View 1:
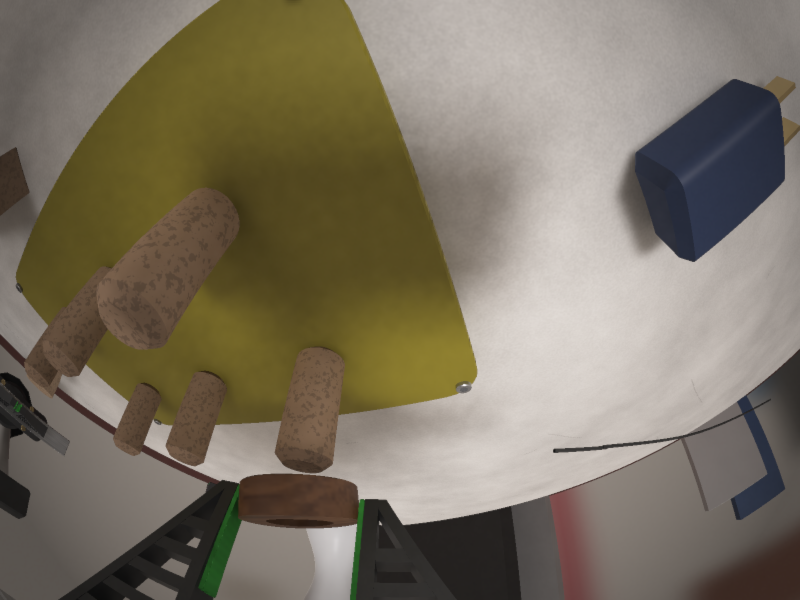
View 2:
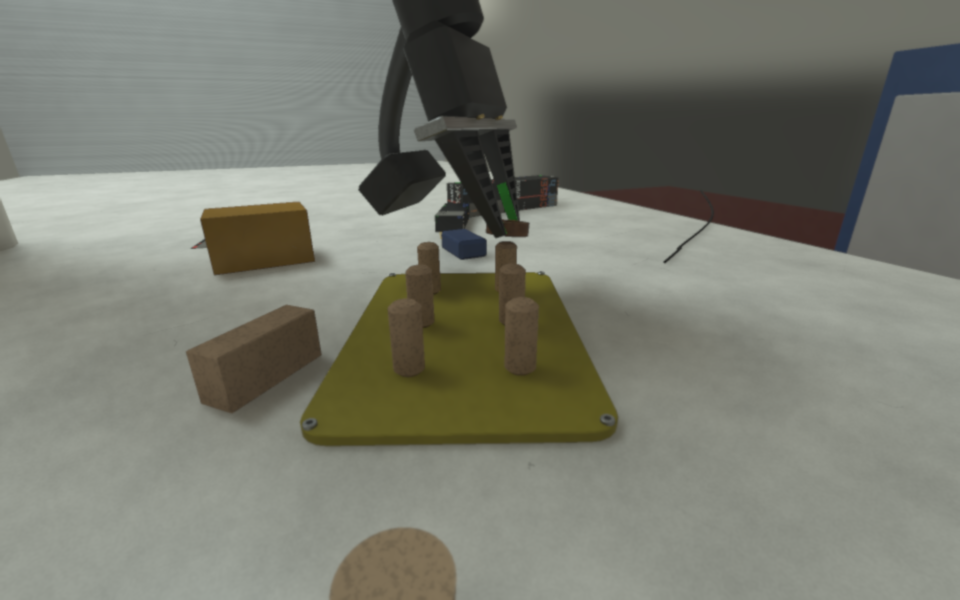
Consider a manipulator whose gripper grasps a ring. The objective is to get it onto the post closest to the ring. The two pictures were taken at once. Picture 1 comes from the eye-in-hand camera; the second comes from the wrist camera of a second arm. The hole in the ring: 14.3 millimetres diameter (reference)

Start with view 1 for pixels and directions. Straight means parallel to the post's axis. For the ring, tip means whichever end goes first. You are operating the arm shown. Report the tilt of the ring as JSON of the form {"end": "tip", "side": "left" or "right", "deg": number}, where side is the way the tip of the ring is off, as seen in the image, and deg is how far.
{"end": "tip", "side": "left", "deg": 8.6}
